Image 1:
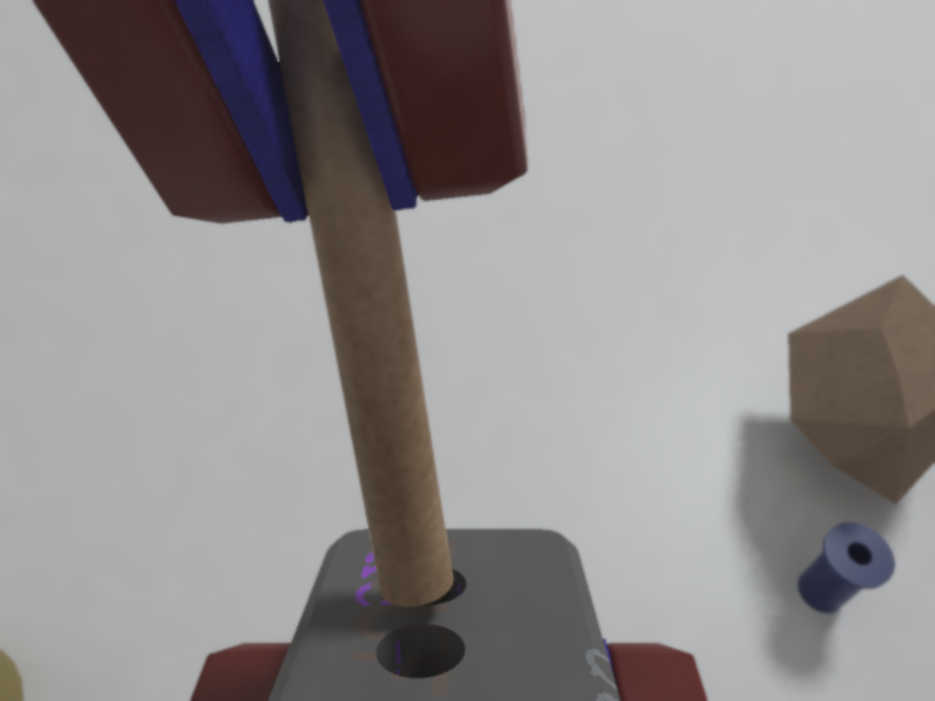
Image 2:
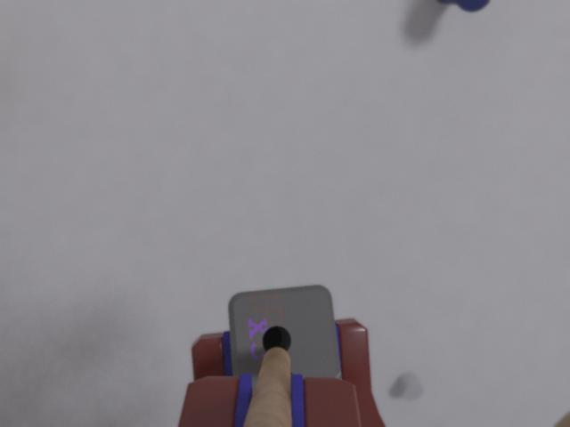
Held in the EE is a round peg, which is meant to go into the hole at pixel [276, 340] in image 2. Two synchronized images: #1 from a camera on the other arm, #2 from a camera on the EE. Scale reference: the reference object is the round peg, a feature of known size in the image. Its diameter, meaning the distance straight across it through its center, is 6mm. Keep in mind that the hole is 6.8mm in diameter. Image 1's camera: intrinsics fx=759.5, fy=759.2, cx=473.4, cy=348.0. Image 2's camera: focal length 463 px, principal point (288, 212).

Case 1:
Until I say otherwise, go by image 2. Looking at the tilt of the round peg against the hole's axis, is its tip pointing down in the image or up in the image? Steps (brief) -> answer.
Tip at (276, 361)
30 mm back along its center line: (272, 396)
If it were straight, that would be at (294, 378)
The difference has a component of 18.6 px down in the image
At about 6.63 px/mm, that's 18.6 / 6.63 = 2.8 mm
Its rear end leans asin(2.8 / 30) = 5° that way, so its tip points up in the image
So: up
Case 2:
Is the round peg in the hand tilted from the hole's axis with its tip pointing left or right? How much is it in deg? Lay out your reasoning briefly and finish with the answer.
Tip at (276, 361)
30 mm back along its center line: (272, 396)
If it were straight, that would be at (294, 378)
The difference has a component of 21.7 px left
At about 6.24 px/mm, that's 21.7 / 6.24 = 3.5 mm
Its rear end leans asin(3.5 / 30) = 7° that way, so its tip points right
So: right, 7 degrees
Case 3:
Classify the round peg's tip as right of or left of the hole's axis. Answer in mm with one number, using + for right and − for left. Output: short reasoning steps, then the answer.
Tip at (276, 361), hole at (276, 340)
Gap along the axis ≈ 2.5 mm
Pushed straight in, it lands at (275, 360)
Its miss has a component of 0.9 px left
Scale that way ≈ 4.34 px/mm
Offset = 0.9 / 4.34 = 0.2 mm
So: -0.2
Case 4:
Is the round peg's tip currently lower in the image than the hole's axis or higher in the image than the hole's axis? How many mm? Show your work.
Tip at (276, 361), hole at (276, 340)
Gap along the axis ≈ 2.5 mm
Pushed straight in, it lands at (275, 360)
Its miss has a component of 19.5 px down in the image
Scale that way ≈ 4.54 px/mm
Offset = 19.5 / 4.54 = 4.3 mm
So: lower, 4.3 mm
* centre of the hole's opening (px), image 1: (428, 584)
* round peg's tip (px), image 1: (416, 583)
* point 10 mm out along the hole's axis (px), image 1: (426, 477)
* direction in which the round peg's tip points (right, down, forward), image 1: [0.12, 0.95, 0.30]
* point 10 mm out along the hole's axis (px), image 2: (281, 343)
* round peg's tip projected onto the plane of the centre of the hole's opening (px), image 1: (417, 611)
